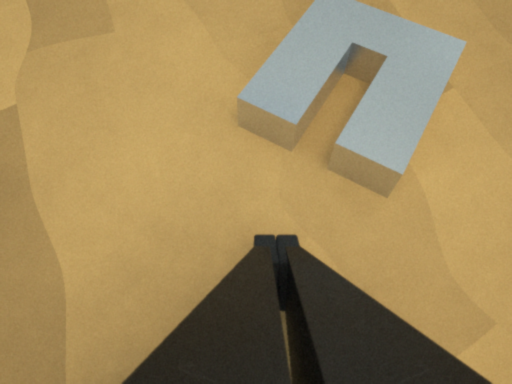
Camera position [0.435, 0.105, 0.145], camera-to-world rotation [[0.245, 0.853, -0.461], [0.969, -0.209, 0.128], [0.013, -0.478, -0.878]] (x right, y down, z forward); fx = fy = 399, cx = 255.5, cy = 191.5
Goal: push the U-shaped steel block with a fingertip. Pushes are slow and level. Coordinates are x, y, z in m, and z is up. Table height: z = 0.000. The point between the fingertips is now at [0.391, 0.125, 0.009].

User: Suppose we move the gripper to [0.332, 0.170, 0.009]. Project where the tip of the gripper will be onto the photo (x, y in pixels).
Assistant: [338, 108]

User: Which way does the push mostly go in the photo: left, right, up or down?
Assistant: up

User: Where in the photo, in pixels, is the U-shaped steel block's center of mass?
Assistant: [355, 80]

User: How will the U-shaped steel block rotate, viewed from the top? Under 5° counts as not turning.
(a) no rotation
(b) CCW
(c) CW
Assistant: a
